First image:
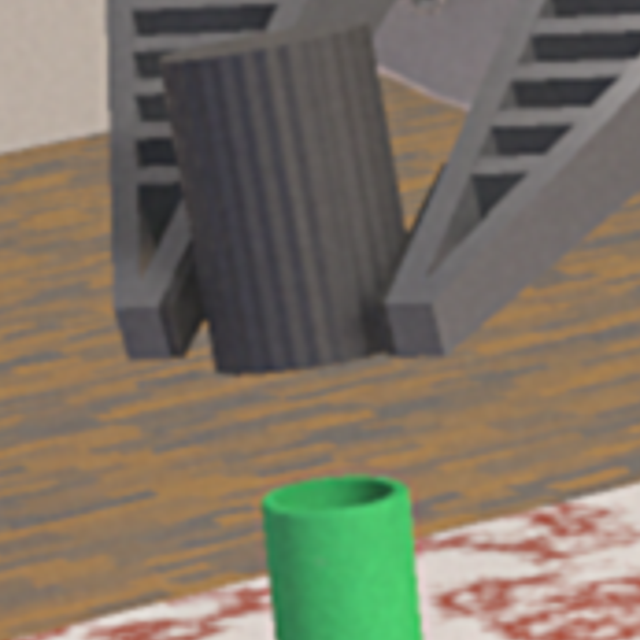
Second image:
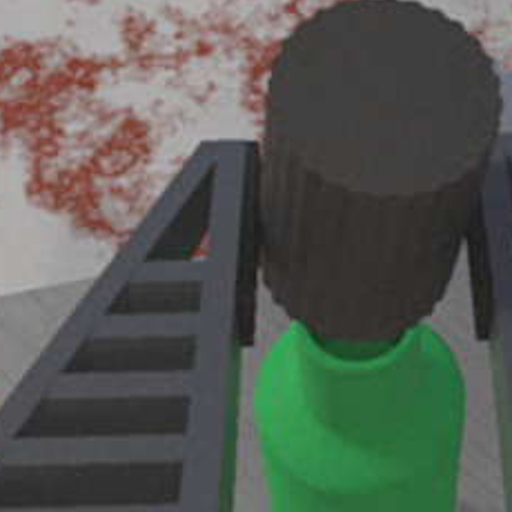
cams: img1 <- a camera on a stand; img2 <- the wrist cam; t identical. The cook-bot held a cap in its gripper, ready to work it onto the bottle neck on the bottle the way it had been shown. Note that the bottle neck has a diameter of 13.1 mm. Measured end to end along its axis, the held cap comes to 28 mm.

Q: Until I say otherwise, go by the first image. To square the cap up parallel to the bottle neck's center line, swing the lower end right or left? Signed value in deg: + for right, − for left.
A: -4.4
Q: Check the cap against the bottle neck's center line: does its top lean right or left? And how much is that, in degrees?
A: Left, 4.4°
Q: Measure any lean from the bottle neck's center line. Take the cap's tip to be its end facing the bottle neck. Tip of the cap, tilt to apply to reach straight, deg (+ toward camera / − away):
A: -4.6°
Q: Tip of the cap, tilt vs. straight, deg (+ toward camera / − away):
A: 4.6°
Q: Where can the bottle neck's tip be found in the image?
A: (334, 494)
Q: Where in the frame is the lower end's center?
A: (319, 353)
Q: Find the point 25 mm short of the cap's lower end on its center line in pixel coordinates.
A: (270, 76)
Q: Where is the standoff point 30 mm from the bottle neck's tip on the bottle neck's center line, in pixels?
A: (301, 164)
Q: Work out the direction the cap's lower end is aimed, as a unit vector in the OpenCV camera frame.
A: [0.19, 0.98, 0.09]
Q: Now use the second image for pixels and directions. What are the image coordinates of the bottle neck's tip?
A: (357, 313)
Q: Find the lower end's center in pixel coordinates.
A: (355, 251)
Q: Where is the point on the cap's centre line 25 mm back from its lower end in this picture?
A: (381, 114)
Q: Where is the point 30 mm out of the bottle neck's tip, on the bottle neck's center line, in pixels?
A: (351, 154)
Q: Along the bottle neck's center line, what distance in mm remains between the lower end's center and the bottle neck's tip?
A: 13 mm
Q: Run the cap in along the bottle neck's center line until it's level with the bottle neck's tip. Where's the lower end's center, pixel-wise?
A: (357, 313)
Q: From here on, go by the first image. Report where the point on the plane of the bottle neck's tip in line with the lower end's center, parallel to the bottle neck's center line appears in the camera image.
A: (333, 494)
